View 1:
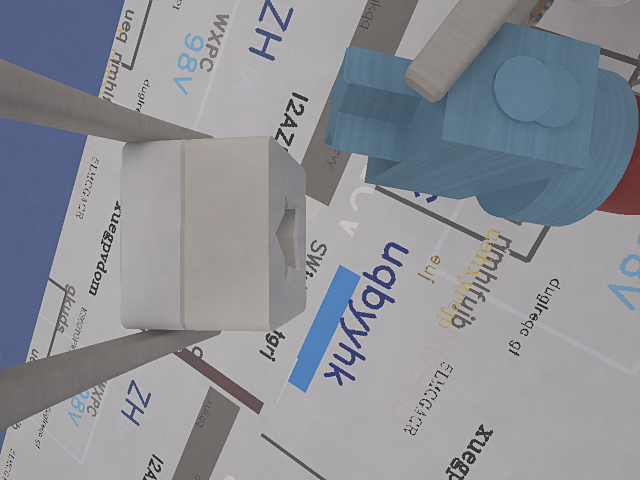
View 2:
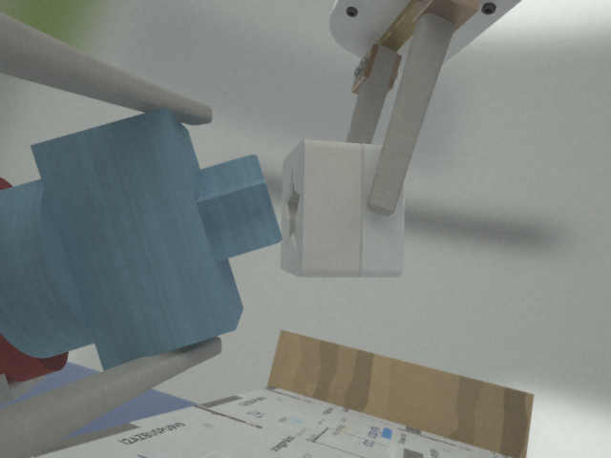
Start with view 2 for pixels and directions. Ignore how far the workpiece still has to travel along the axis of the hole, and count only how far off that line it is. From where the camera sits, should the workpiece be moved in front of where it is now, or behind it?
behind
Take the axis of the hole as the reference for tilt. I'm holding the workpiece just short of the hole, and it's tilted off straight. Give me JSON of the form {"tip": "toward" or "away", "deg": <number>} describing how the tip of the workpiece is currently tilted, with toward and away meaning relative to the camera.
{"tip": "toward", "deg": 7.7}
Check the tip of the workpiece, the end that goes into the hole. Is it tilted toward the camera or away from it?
Toward the camera
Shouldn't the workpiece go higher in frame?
No
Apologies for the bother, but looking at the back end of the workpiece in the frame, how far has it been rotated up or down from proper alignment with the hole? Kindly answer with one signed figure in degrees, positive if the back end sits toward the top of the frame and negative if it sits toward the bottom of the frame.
-19.1°
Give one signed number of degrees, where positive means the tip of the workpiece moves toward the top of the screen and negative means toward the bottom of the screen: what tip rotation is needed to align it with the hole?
-19.1
